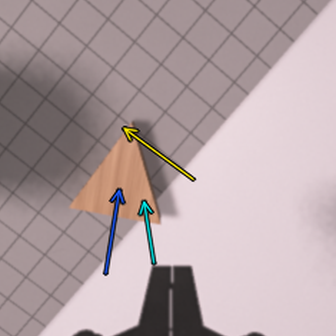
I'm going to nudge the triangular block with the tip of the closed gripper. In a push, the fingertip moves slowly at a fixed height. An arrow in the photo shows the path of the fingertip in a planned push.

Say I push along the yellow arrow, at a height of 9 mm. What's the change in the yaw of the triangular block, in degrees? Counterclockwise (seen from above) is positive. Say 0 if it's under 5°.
23
